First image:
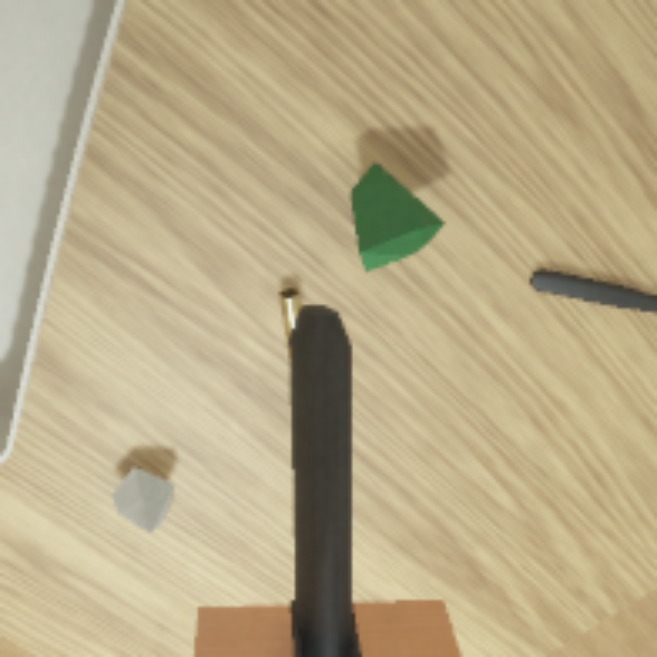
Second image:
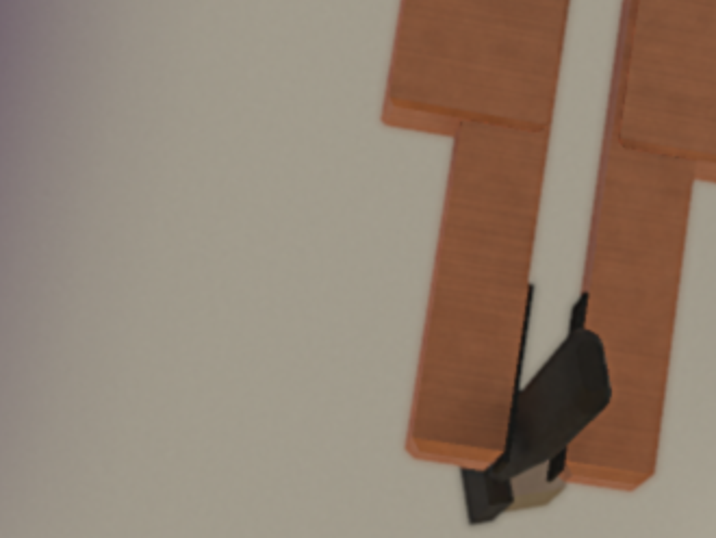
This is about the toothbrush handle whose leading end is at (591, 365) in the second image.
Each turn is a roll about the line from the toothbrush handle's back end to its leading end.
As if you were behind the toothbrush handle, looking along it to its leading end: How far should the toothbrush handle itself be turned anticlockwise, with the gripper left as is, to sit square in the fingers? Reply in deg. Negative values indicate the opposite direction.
18

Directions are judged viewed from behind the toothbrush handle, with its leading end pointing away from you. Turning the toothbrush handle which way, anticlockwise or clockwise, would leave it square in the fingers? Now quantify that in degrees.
18° anticlockwise

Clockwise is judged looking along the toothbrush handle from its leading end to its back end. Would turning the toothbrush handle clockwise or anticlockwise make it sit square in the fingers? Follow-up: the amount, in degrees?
18° clockwise

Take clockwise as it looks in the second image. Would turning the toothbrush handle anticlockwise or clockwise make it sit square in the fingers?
Clockwise

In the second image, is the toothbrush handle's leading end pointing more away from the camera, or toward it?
Toward
